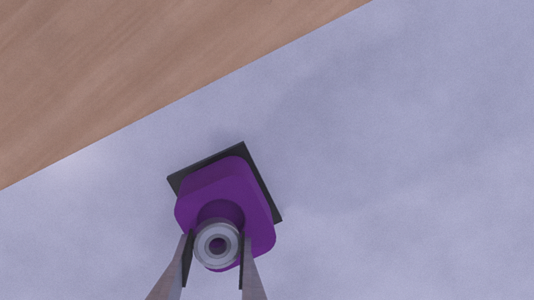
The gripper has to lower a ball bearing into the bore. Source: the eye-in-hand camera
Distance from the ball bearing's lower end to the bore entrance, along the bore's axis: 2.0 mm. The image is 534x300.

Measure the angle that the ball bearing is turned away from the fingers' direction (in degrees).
16
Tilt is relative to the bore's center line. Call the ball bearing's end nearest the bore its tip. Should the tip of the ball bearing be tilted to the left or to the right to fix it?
The tip should be tilted to the right.
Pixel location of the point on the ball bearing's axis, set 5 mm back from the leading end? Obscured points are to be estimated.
[217, 244]
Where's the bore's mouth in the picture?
[220, 221]
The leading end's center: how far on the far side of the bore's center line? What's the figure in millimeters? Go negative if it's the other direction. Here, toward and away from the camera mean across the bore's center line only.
7.7
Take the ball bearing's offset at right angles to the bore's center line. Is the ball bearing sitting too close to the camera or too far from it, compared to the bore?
Too far
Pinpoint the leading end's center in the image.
[216, 239]
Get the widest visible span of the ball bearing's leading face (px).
48
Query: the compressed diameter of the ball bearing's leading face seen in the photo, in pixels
43
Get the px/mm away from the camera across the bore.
2.1
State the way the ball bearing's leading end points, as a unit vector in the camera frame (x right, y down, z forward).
[-0.22, -0.18, 0.96]
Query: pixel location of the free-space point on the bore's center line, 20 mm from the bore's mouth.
[220, 245]
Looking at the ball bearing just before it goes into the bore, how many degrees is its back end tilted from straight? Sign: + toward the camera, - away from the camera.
+8°
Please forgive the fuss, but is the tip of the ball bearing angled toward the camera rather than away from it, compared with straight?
No
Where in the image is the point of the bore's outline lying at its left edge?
[196, 221]
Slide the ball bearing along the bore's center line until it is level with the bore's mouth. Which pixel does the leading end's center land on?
[216, 237]
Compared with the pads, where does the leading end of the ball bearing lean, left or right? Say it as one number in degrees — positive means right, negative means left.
-11
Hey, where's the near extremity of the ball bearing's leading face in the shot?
[216, 217]
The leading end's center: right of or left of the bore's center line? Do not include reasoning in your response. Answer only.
Left
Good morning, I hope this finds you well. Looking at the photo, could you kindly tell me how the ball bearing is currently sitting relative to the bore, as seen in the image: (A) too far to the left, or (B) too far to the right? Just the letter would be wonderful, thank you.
A
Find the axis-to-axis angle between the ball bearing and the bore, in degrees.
10
